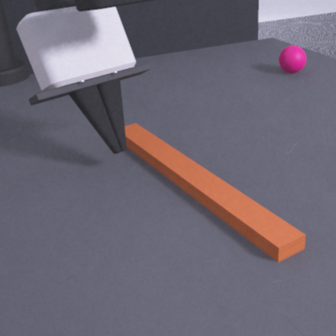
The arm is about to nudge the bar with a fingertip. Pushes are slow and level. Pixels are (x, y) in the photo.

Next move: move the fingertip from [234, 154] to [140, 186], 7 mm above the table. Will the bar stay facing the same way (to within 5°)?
No
